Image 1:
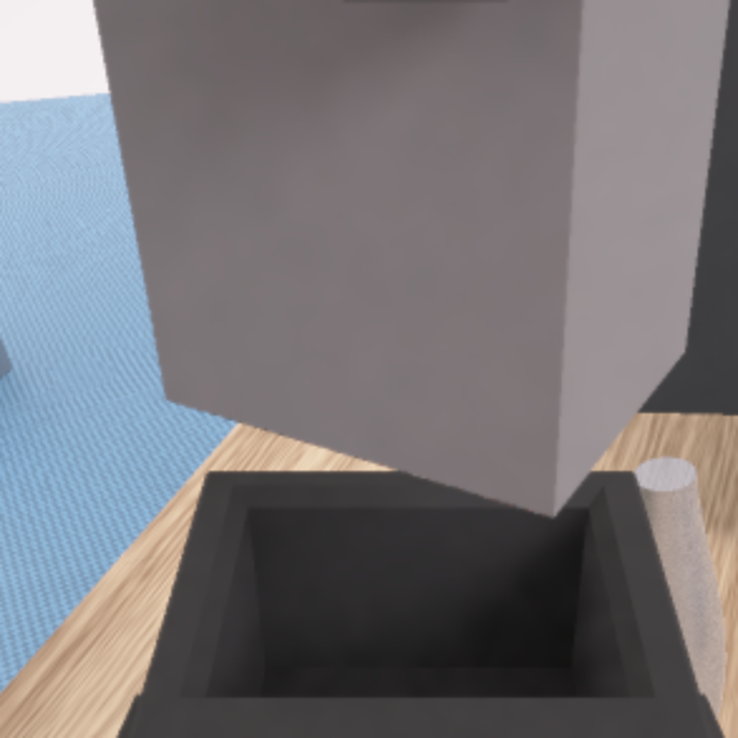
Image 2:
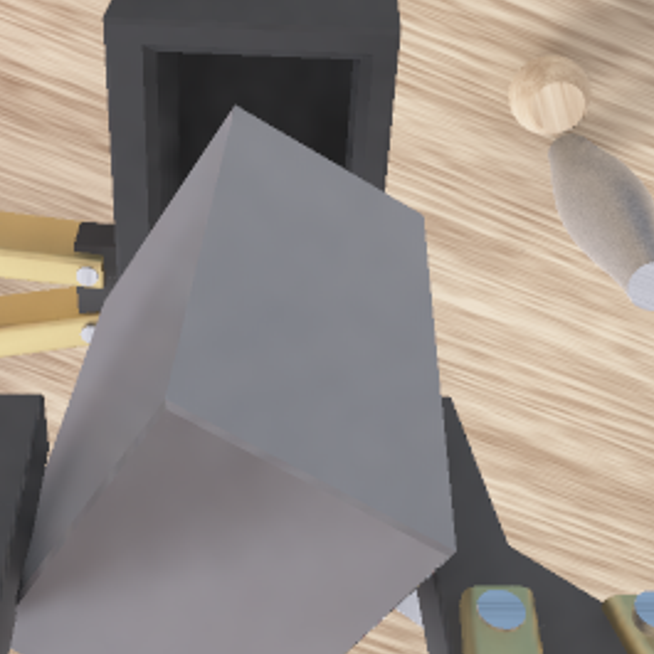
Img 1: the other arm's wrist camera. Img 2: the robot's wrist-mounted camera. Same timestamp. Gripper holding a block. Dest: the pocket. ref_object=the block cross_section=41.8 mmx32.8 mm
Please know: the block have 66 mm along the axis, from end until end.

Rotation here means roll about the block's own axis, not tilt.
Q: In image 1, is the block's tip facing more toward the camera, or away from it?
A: away
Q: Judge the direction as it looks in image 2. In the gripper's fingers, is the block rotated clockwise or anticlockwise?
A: clockwise
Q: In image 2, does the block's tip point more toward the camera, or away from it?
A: away
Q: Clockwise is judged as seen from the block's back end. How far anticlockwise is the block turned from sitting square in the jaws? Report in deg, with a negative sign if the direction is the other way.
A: -30
